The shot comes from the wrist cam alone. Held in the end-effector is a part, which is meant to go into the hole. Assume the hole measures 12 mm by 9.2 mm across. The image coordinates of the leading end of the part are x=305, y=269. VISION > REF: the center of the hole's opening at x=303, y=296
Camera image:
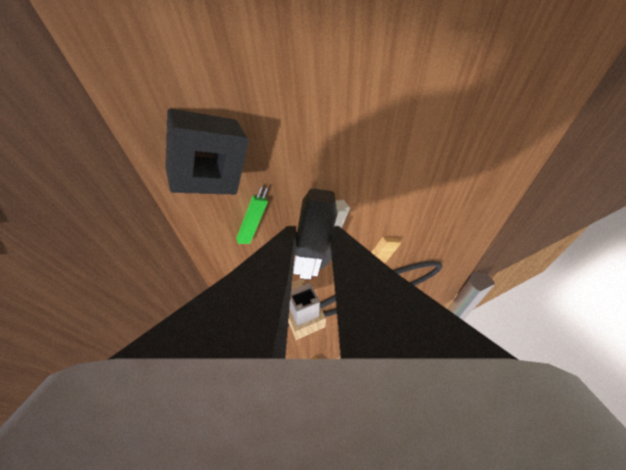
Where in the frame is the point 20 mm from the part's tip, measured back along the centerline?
x=311, y=242
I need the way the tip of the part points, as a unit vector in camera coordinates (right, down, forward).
[-0.16, 0.71, 0.68]
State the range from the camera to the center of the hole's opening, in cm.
16.5 cm
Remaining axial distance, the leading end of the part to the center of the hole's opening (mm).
24.7 mm
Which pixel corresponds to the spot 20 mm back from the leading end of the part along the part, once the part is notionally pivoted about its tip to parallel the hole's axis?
x=304, y=244
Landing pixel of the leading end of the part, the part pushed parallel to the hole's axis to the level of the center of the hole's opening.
x=306, y=295
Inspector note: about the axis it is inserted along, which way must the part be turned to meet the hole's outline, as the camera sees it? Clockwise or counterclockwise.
counterclockwise
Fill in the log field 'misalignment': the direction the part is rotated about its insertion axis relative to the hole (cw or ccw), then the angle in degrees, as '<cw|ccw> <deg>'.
cw 24.7
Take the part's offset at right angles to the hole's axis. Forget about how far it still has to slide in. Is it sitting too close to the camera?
No
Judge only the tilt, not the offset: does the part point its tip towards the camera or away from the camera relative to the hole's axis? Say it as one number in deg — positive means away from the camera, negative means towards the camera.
-3.9
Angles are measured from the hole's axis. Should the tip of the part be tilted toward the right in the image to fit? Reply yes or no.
yes
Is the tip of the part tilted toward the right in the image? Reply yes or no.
no
